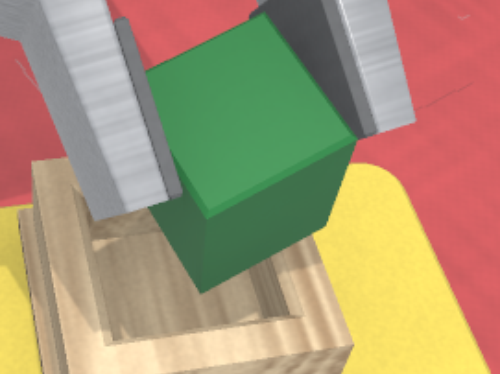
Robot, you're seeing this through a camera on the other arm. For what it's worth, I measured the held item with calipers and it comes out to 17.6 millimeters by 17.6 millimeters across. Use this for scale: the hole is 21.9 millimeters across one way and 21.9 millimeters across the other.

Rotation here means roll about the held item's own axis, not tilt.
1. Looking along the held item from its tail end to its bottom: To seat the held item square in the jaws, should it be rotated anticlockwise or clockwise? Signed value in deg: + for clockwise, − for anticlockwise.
8.4
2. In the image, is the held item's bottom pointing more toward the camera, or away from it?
away
